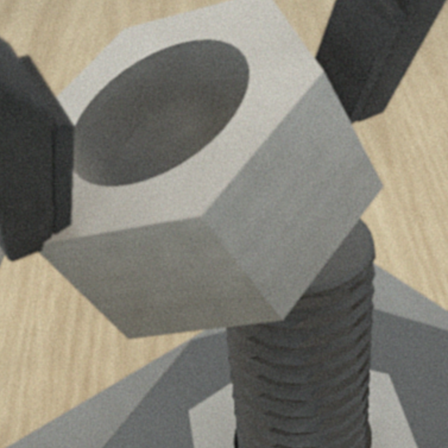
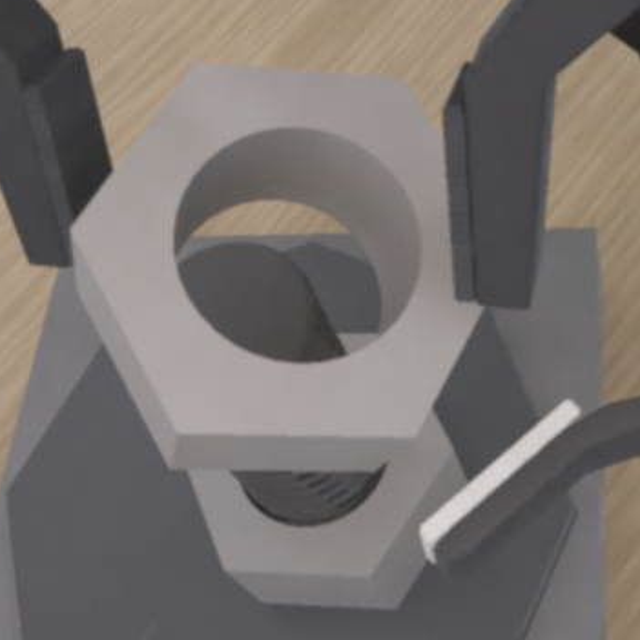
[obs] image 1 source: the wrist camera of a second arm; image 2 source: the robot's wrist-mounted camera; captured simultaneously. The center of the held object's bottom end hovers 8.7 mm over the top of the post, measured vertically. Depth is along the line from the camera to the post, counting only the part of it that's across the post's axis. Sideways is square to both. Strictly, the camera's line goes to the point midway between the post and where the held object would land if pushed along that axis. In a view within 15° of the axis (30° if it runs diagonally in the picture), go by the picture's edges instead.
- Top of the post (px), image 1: (297, 239)
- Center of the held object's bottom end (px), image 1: (234, 213)
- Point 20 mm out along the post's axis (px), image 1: (293, 123)
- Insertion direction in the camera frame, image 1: [-0.02, 0.79, 0.61]
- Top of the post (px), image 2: (222, 320)
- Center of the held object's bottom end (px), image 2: (276, 300)
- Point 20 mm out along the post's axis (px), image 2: (166, 240)
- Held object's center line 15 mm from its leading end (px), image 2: (293, 258)
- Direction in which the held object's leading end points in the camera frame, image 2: [-0.20, 0.39, 0.90]
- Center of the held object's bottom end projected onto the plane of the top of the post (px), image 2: (295, 333)
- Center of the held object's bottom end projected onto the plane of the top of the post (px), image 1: (238, 262)
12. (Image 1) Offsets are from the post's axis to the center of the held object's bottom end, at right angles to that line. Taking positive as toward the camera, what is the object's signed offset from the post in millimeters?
+4.6 mm
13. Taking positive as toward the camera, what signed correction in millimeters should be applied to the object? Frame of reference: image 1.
-4.6 mm
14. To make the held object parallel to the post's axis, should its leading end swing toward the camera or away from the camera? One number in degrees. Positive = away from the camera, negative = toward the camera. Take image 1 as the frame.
-9
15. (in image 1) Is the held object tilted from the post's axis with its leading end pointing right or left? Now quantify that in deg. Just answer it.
23 deg right
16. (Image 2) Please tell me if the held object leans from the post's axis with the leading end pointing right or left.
Left
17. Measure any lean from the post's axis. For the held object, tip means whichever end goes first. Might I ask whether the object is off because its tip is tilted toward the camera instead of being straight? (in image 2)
No
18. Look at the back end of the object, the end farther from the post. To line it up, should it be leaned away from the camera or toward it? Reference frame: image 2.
Away
